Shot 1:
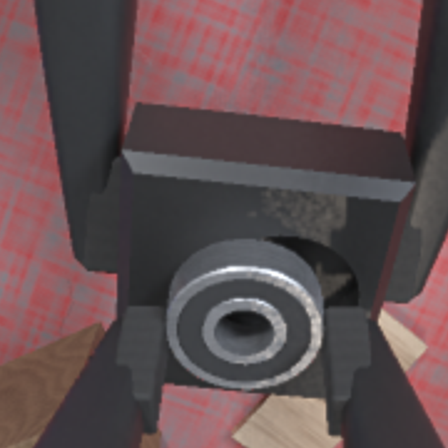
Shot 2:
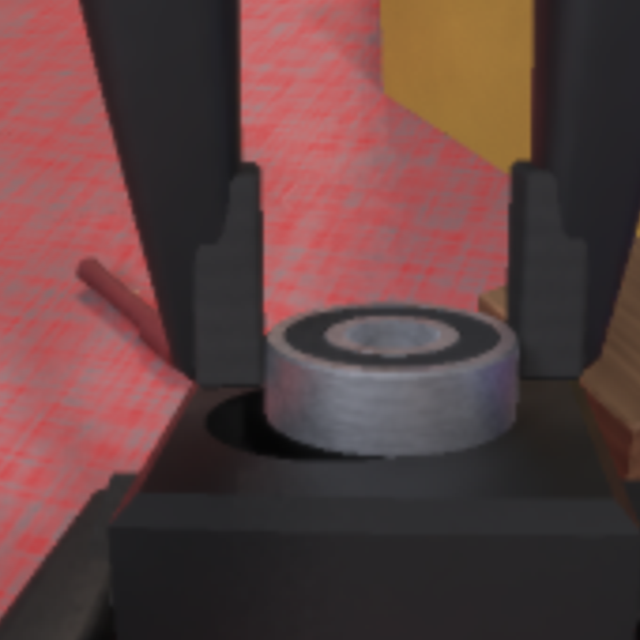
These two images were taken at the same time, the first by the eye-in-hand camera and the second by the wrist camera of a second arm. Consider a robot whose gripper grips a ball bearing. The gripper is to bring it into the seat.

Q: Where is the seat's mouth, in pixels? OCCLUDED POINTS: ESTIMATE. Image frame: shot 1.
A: (282, 298)
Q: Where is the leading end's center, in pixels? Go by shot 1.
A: (245, 302)
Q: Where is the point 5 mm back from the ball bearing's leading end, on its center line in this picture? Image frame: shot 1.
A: (244, 324)
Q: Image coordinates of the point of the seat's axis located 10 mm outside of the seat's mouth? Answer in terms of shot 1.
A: (283, 346)
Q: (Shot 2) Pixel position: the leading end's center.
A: (391, 409)
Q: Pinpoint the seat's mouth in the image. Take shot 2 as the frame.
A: (331, 418)
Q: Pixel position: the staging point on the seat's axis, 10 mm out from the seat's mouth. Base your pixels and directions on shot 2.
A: (330, 305)
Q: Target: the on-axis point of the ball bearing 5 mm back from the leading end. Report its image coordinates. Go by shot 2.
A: (391, 354)
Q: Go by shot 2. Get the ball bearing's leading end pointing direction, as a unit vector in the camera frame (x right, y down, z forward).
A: [0.00, 0.95, 0.30]
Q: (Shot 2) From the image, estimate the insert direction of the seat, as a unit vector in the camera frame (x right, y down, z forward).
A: [0.00, 0.97, 0.26]
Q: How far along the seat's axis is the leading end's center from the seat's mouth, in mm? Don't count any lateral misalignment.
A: 1 mm
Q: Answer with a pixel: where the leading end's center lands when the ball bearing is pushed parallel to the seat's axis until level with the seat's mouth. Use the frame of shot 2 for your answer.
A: (391, 415)
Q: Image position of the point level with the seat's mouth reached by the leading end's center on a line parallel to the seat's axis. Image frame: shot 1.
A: (245, 299)
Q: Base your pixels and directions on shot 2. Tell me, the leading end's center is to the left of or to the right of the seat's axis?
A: right
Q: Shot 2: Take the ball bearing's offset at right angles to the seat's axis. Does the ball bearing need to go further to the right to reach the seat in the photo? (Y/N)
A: N
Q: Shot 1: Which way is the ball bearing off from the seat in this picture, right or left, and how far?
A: Left, 5 mm
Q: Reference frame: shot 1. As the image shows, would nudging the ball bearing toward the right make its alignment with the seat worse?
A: No
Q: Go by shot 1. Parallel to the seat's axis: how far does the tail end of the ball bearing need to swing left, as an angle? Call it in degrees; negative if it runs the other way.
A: 0
